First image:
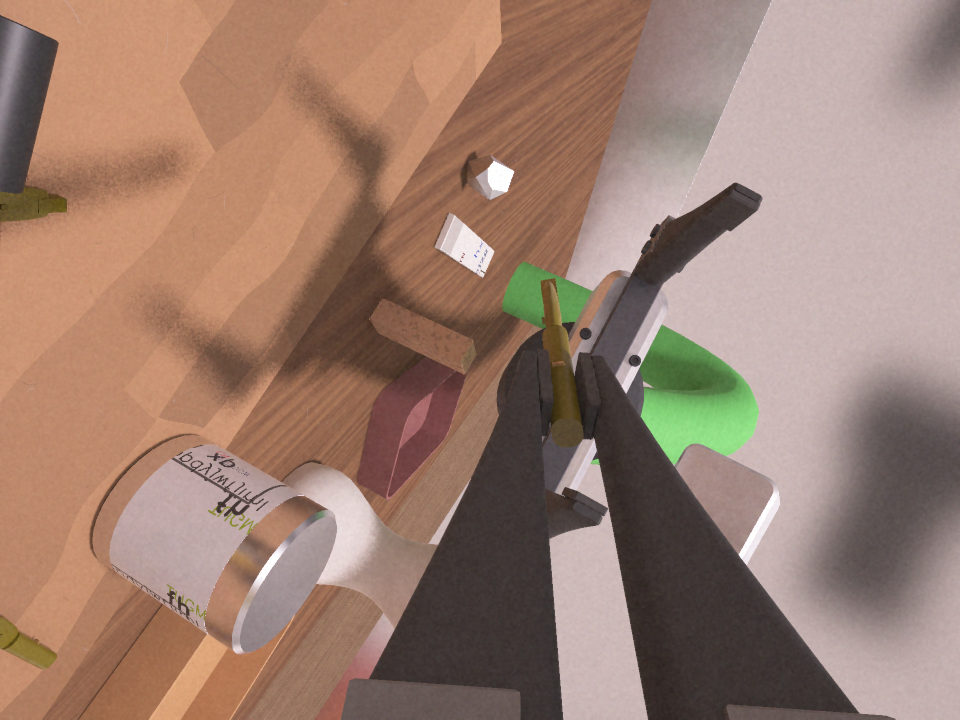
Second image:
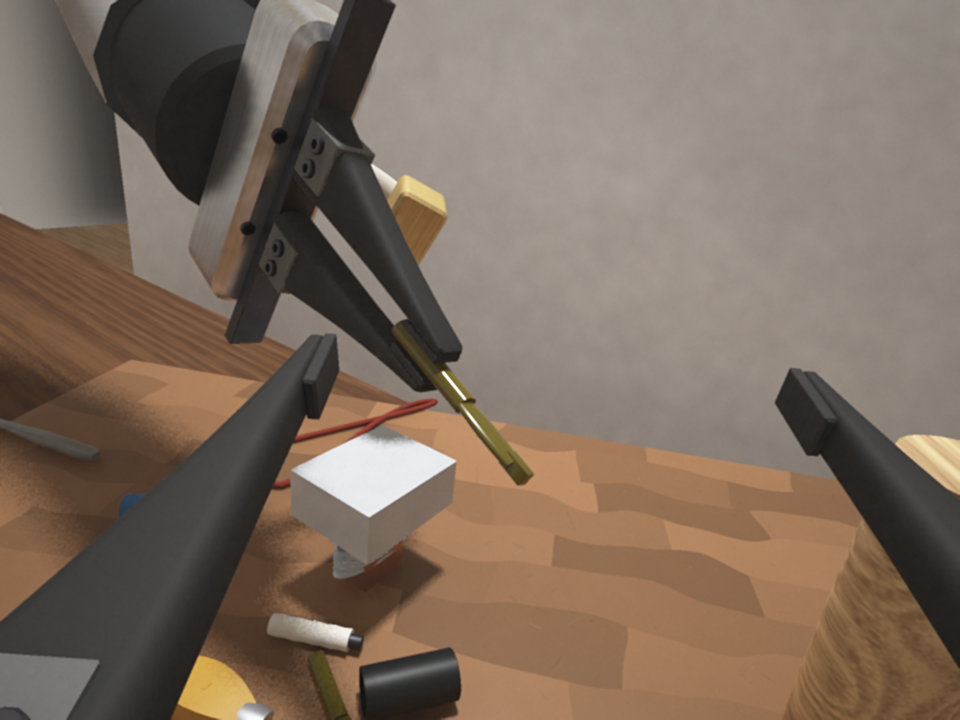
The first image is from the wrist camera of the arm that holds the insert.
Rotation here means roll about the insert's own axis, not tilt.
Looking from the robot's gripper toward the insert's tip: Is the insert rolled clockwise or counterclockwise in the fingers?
Counterclockwise
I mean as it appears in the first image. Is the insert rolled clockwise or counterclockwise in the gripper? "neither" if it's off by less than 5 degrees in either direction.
Counterclockwise
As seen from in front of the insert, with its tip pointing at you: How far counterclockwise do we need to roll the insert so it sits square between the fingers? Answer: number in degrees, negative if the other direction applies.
+16
